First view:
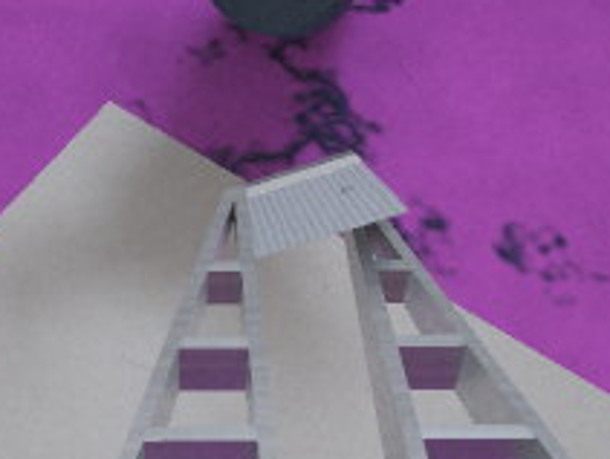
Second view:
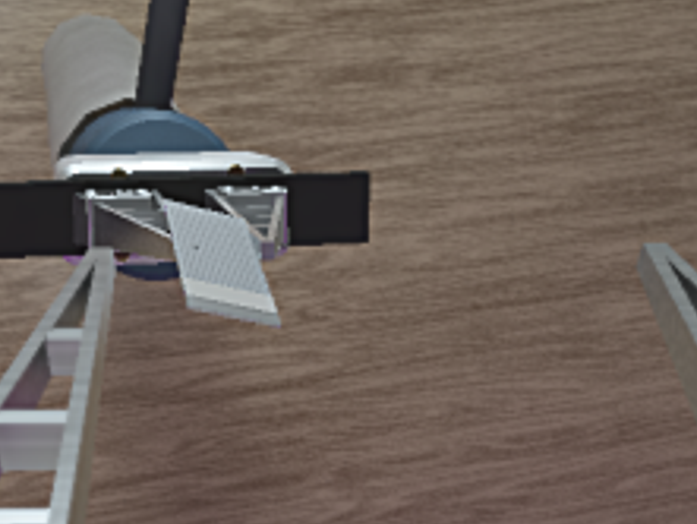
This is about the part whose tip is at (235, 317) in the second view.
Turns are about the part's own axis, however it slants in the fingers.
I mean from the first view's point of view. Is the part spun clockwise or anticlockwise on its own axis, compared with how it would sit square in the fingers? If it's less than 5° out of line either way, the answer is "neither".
Anticlockwise
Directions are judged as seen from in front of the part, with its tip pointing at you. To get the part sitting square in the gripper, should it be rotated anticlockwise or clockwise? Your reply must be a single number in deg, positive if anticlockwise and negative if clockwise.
18
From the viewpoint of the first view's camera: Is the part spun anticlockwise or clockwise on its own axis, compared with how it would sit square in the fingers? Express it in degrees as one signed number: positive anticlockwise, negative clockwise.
18
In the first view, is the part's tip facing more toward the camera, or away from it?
Away
